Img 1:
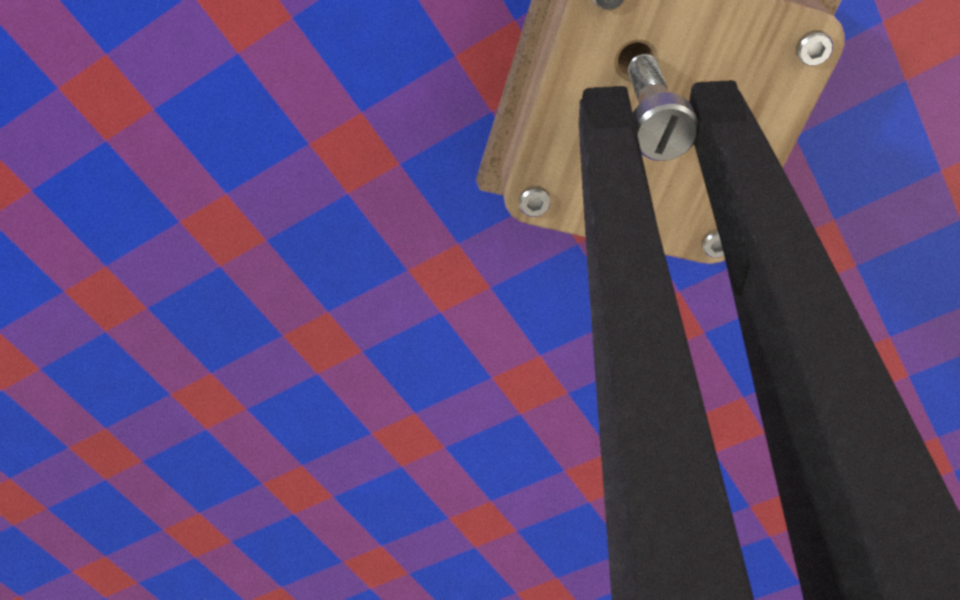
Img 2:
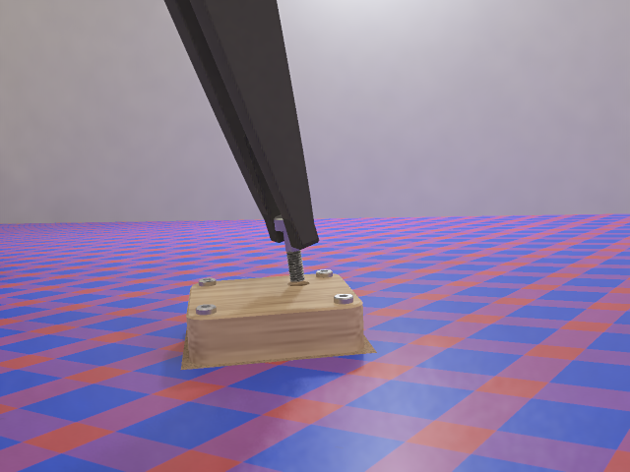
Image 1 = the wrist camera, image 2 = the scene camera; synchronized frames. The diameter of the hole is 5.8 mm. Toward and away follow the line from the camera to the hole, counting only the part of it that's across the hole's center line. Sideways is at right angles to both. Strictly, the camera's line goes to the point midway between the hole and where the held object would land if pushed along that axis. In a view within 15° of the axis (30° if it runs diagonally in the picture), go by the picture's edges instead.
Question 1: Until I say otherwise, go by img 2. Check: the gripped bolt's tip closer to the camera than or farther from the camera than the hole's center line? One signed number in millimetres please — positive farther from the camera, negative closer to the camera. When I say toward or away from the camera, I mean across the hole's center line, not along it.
-1.1
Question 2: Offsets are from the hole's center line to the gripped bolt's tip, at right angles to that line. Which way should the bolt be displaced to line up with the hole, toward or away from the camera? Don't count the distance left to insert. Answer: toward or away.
away
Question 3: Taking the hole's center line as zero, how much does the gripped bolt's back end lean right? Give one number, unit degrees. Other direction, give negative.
-5
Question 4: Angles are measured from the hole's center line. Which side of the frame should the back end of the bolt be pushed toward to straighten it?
Right
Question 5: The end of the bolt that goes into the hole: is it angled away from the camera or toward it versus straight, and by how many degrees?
Away from the camera, 2°
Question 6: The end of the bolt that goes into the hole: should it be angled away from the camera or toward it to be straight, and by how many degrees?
Toward the camera, 2°
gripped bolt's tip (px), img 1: (643, 67)
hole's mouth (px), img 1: (636, 61)
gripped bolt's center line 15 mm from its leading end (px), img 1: (659, 114)
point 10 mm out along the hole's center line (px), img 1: (647, 85)
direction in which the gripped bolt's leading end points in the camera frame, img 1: [-0.03, -0.65, 0.76]
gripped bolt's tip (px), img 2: (297, 280)
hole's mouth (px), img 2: (298, 283)
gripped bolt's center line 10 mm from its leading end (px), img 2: (293, 249)
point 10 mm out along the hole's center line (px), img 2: (296, 252)
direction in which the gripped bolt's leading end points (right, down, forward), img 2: [0.13, 0.97, 0.19]
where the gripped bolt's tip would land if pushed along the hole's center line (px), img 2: (297, 284)
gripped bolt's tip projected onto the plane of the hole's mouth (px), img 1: (641, 64)
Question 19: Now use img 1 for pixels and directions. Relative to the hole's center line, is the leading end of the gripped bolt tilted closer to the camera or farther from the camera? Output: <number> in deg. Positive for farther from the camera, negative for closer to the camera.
-4
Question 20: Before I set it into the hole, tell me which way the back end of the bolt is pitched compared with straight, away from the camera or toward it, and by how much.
Away from the camera by 4°
